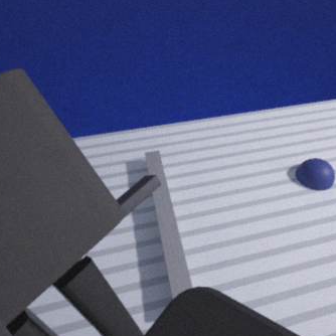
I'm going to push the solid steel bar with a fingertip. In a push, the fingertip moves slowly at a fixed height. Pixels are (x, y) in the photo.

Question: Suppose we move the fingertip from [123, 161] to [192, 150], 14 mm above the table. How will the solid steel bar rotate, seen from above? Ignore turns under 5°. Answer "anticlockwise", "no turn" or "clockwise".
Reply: clockwise
